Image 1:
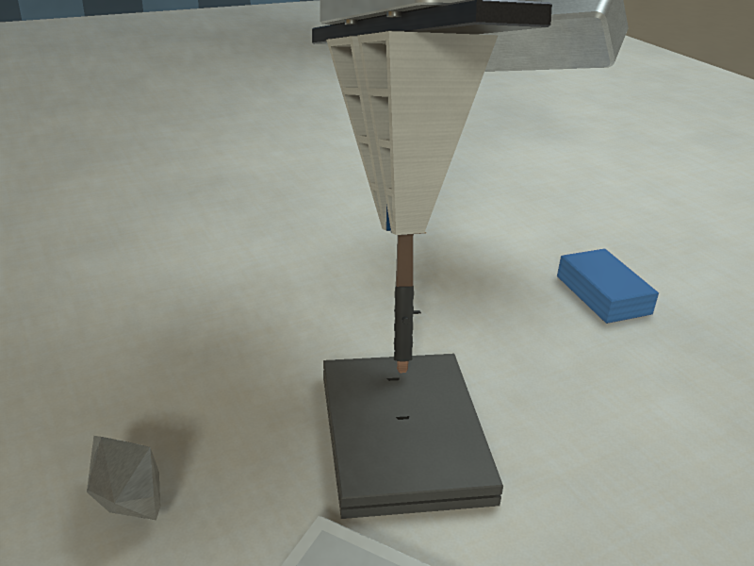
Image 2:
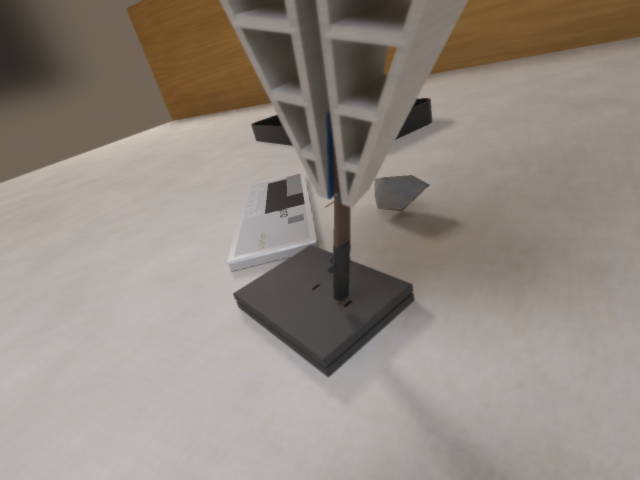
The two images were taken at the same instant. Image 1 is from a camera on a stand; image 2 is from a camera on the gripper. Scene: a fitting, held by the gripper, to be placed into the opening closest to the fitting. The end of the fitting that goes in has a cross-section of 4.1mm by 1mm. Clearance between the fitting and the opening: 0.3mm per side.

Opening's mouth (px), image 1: (393, 379)
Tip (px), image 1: (402, 372)
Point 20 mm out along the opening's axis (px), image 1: (396, 334)
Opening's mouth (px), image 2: (347, 303)
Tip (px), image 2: (341, 303)
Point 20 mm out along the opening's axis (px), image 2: (337, 262)
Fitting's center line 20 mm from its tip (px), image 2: (341, 267)
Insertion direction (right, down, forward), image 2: [0.23, 0.86, 0.46]
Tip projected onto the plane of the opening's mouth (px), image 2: (342, 308)
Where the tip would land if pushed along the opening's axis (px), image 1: (402, 378)
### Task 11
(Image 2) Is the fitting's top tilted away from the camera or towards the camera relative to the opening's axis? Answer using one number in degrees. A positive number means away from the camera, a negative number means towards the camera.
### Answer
-15
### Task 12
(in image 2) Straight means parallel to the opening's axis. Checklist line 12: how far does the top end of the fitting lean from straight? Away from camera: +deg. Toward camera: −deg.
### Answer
-15°
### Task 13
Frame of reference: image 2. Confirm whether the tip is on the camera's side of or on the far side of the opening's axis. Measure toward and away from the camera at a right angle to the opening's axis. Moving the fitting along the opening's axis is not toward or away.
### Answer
Camera's side
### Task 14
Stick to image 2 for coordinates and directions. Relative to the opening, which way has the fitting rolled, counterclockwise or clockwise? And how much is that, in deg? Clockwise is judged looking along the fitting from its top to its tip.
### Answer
Can't tell exactly from this view: somewhere between 11° clockwise and 19° counterclockwise. I'd look again from closer, or from another side.
